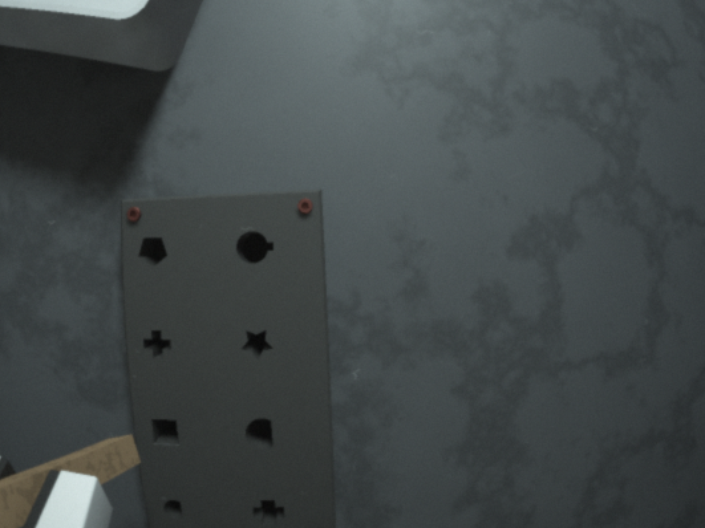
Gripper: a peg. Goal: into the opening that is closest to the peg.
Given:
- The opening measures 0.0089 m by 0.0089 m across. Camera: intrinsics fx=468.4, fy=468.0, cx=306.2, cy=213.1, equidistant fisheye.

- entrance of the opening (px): [164, 432]
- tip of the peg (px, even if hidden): [125, 450]
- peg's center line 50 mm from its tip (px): [13, 500]
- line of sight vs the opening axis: 27°
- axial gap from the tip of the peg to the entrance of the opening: 24 mm
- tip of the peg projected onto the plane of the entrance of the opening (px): [150, 424]
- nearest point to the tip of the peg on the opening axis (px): [141, 459]
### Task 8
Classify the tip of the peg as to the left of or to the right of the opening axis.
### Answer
left
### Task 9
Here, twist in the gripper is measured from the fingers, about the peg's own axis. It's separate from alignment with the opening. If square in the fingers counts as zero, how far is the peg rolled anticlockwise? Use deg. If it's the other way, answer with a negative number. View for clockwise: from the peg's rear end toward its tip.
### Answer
18
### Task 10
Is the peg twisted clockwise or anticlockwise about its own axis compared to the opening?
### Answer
anticlockwise
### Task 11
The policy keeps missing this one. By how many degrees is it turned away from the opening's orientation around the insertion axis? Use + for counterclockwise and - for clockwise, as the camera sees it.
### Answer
16°
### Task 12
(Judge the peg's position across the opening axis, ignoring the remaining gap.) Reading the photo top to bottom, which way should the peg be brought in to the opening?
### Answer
Toward the bottom
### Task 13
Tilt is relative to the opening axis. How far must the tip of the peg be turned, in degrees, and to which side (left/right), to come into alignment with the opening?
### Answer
7 degrees, left
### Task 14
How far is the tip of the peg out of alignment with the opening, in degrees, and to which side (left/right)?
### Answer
7 degrees, right
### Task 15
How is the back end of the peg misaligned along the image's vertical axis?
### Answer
Tilted up
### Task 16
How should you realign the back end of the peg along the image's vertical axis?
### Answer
Tilt it down
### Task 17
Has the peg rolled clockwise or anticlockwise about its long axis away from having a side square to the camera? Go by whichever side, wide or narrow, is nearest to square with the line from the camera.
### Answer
clockwise
